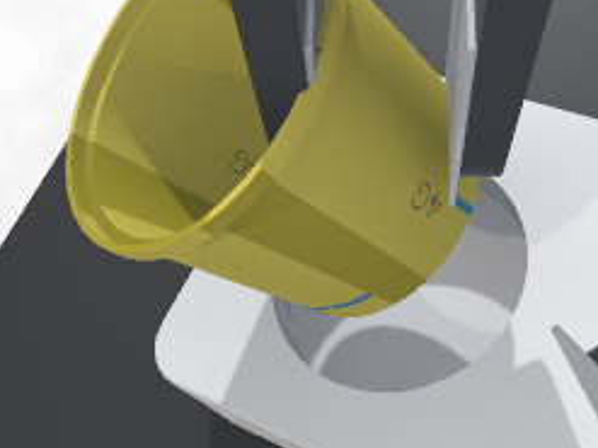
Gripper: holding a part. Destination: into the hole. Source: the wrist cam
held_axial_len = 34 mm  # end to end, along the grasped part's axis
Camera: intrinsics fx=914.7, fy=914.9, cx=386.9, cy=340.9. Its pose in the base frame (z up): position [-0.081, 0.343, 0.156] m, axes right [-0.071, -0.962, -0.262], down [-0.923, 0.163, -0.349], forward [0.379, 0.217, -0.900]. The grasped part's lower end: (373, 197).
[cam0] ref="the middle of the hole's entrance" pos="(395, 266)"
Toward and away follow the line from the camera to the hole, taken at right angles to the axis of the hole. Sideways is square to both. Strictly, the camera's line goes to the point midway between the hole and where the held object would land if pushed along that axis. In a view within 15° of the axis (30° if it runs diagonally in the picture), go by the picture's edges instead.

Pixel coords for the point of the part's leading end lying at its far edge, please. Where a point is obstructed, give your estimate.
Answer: (334, 119)

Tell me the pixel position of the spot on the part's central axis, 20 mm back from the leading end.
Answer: (271, 130)

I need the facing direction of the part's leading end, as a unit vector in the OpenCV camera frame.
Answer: [0.60, 0.29, 0.74]

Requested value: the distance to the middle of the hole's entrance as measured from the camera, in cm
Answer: 13.3 cm

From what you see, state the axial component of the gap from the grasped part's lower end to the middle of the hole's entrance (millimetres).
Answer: 10

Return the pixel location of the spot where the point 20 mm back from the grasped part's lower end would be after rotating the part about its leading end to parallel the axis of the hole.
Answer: (326, 113)

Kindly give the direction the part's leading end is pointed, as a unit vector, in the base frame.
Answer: [-0.03, -0.37, -0.93]

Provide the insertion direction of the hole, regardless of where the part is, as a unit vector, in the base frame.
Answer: [0.00, 0.00, -1.00]

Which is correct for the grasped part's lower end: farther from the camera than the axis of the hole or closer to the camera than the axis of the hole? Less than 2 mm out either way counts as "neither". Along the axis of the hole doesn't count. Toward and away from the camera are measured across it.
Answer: farther

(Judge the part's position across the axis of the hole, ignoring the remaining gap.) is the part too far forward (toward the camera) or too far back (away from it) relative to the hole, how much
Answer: too far back, 6 mm

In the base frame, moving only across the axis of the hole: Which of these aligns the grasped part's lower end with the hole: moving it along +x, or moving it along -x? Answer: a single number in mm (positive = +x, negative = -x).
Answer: -6

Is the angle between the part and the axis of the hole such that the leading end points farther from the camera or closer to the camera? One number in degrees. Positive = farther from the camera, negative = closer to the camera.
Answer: -10

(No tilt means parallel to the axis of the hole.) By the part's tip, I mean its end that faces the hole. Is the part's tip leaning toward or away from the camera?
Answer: It's leaning toward the camera.
